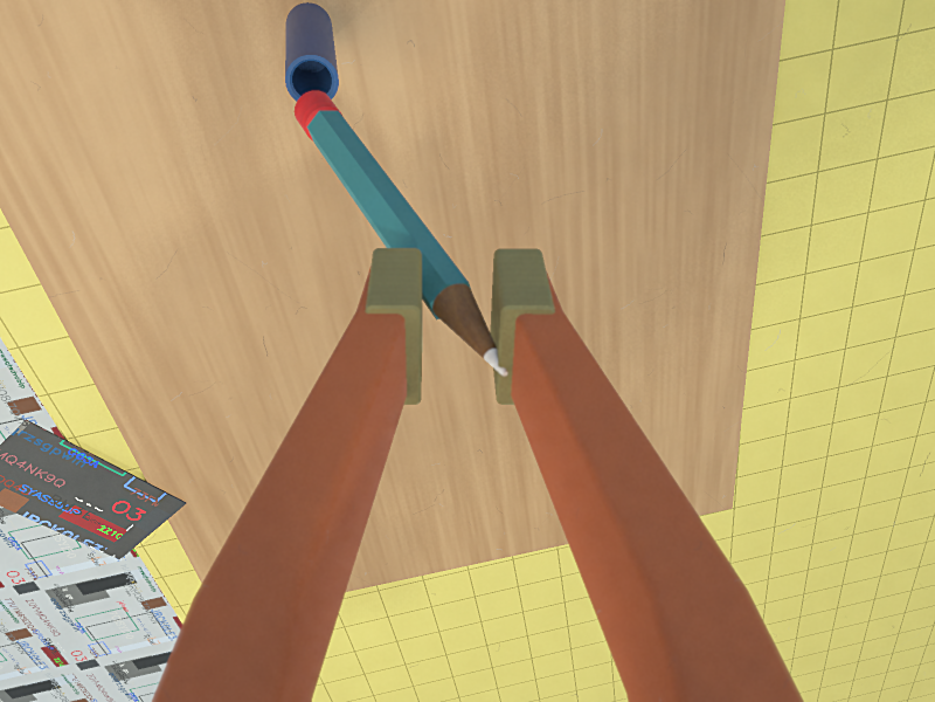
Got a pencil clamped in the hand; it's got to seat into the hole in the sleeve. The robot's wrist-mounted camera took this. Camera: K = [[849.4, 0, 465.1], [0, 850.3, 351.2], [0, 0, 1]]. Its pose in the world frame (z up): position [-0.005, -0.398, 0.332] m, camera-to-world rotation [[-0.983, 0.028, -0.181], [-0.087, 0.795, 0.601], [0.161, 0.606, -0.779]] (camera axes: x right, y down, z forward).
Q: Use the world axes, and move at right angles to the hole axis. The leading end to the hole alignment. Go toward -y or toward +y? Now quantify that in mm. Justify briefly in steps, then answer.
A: Move to the right ≈ 0.4 mm, along [-1.00, -0.03, 0.00]
Move away from the viewer ≈ 5.7 mm, along [-0.03, 1.00, 0.00]
y: 0.4 × -0.03 + 5.7 × 1.0 = 5.7 mm
So: +y, 5.7 mm
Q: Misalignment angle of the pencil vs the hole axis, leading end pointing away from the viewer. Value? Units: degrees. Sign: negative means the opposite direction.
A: -7
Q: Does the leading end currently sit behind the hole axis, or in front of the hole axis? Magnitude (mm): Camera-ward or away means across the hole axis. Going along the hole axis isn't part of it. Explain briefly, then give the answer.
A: Leading end at (312, 107), hole at (312, 81)
Gap along the axis ≈ 34.6 mm
Pushed straight in, it lands at (309, 62)
Its miss has a component of 19.0 px toward the viewer
Scale that way ≈ 3.35 px/mm
Offset = 19.0 / 3.35 = 5.7 mm
So: In front, 5.7 mm
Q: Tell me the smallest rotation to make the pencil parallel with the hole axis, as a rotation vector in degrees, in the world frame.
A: [7, 19, 0]
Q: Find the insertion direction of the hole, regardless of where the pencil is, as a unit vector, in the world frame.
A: [0.00, 0.00, -1.00]
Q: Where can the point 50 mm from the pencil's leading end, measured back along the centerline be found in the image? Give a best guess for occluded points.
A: (387, 212)
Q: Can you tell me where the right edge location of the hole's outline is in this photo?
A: (332, 81)
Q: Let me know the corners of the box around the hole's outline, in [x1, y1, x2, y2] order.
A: [292, 61, 332, 100]
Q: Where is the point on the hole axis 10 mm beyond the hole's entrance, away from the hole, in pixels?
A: (312, 93)
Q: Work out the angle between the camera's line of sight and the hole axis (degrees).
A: 20 deg
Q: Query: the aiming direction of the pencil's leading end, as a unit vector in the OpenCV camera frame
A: [-0.45, -0.65, 0.61]
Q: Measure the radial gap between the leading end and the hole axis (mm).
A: 5.7 mm
